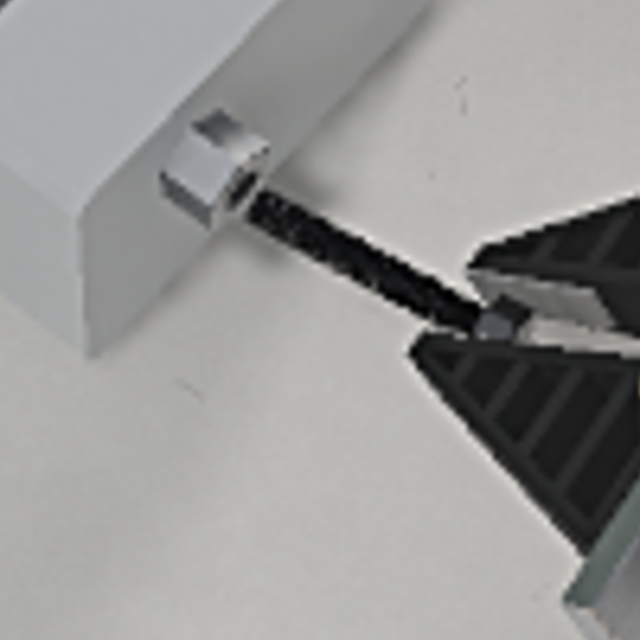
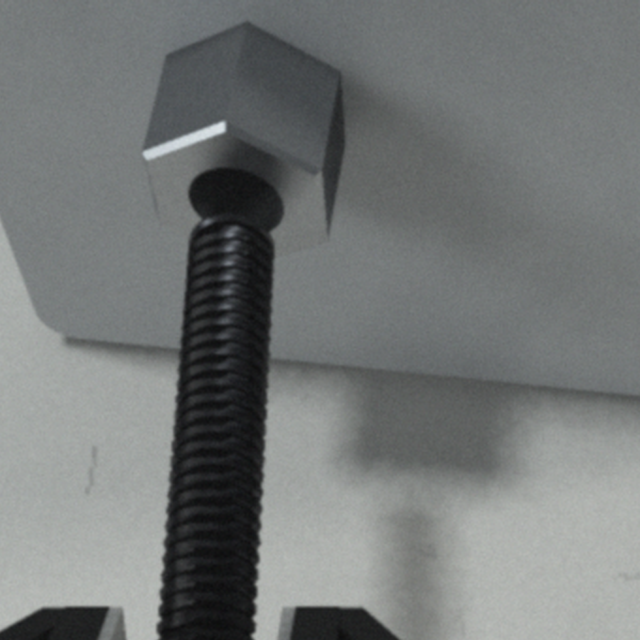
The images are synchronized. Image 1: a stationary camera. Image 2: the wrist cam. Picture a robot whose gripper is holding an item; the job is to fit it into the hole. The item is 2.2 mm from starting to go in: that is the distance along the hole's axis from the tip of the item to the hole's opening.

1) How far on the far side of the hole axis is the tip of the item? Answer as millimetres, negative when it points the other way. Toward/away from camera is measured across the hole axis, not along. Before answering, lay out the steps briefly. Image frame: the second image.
The second image: tip at (232, 242), hole at (236, 202)
The first image: tip at (255, 204), hole at (242, 190)
Let g be the gap along the axis, d the offset away from the second image's camera, and s the offset to the right in the second image
s ≈ 0.3 mm
In the second image it looks 2.5 mm out along the axis: 0.77 g + 0.64 d = 2.5
In the first image it looks 0.6 mm across the axis (down is positive): 0.6 d - 0.8 s = 0.6
Solving: g = 2.1 mm, d = 1.4 mm
Answer: 1.4
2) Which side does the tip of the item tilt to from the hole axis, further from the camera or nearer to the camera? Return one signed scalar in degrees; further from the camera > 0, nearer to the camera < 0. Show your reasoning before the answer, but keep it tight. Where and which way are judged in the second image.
If it were straight, the item would be seen about 51° from end-on
It's seen about 48° from end-on
Its rear end leans 51 - 48 = 3° nearer to the camera, so its tip points further from the camera
Answer: 3
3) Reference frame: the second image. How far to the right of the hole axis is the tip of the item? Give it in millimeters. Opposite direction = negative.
0.3
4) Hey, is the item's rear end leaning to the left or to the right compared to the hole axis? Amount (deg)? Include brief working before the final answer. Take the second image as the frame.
Tip at (232, 242)
20 mm back along its center line: (215, 490)
If it were straight, that would be at (178, 494)
The difference has a component of 35.7 px to the right
At about 16.18 px/mm, that's 35.7 / 16.18 = 2.2 mm
Its rear end leans asin(2.2 / 20) = 6° that way, so its tip points to the left
Answer: 6° right
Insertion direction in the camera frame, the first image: [-0.79, -0.55, 0.27]
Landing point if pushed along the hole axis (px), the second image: (237, 216)
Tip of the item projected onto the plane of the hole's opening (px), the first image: (242, 195)
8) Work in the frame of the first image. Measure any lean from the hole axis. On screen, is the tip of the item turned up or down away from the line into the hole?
down
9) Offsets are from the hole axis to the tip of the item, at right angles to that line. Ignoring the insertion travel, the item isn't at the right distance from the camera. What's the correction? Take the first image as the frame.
Bring it closer to the camera.
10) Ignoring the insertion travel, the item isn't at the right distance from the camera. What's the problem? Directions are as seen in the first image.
It's too far from the camera.
